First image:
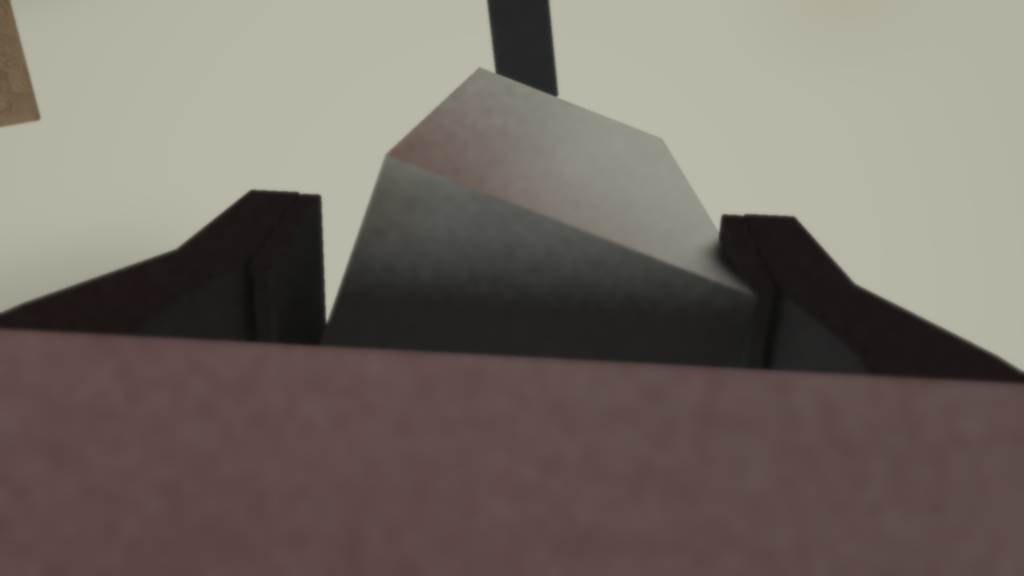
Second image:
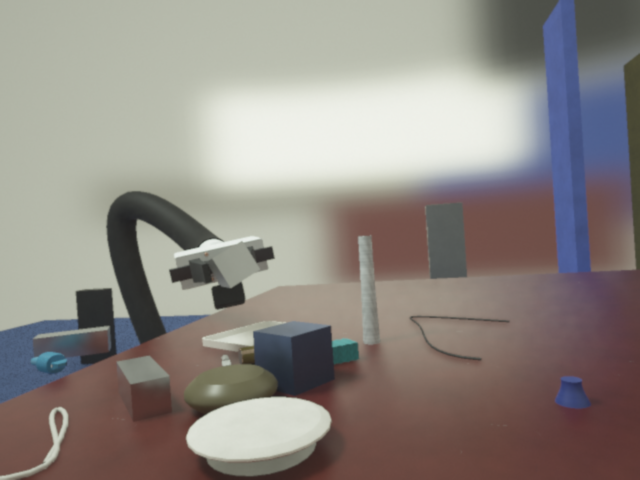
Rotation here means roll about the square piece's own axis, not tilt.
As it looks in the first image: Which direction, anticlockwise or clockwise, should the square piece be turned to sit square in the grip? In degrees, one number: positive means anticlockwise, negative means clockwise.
+18.5
